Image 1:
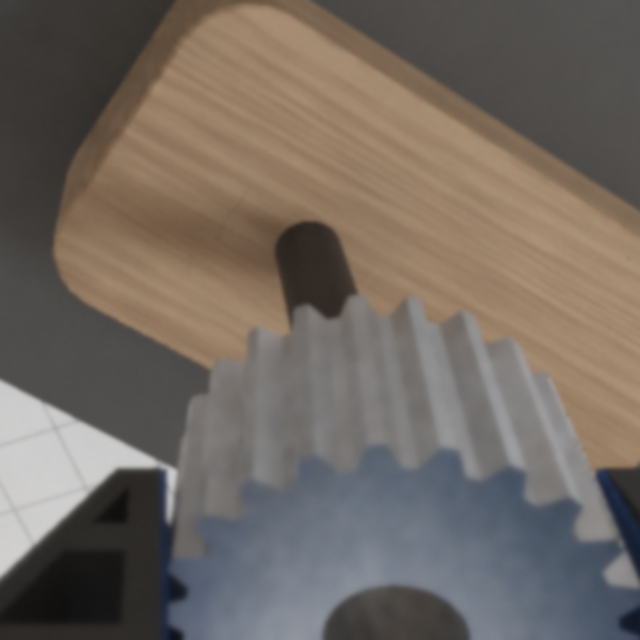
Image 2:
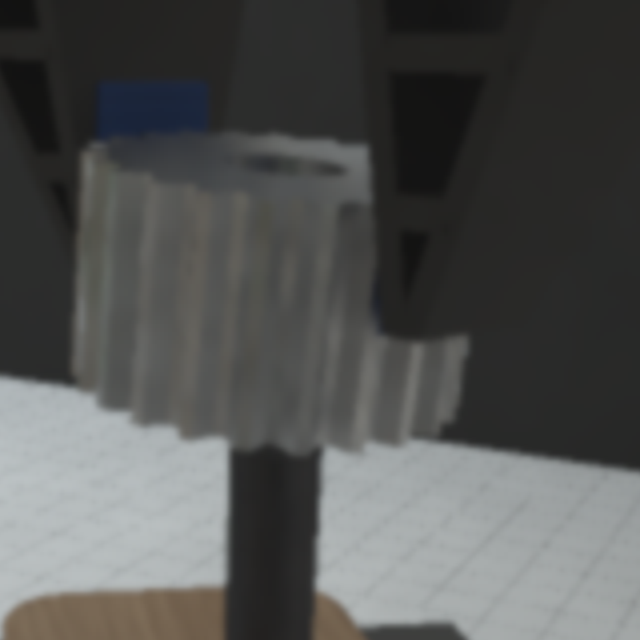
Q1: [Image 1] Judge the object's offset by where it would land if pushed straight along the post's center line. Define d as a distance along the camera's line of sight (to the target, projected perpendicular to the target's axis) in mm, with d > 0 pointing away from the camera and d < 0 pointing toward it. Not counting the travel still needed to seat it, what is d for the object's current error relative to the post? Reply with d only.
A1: -2.1
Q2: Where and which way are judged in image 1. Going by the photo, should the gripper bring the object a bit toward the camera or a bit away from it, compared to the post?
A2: A bit away from the camera, 2.1 mm.
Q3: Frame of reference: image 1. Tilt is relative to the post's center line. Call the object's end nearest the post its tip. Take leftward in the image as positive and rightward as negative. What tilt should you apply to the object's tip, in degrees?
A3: 6°
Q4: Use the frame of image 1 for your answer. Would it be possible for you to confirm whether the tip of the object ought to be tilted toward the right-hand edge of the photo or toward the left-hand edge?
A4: It ought to be tilted toward the left-hand edge.
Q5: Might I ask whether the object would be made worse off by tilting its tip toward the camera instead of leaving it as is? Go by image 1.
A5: No
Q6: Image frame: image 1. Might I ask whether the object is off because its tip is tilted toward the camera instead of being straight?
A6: No
